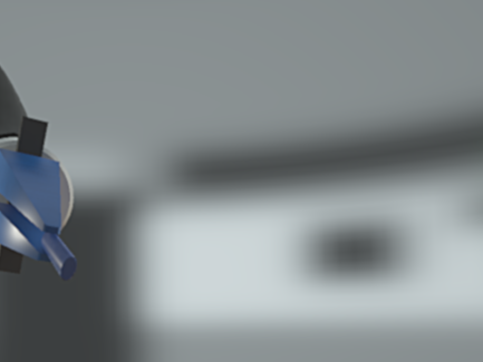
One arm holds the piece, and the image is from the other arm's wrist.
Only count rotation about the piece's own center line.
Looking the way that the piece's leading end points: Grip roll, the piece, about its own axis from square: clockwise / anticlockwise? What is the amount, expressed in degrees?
7° anticlockwise
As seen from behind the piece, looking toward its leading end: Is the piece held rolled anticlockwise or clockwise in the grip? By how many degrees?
7° anticlockwise
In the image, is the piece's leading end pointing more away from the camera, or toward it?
toward
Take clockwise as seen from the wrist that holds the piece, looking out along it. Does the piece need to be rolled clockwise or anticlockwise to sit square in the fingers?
clockwise
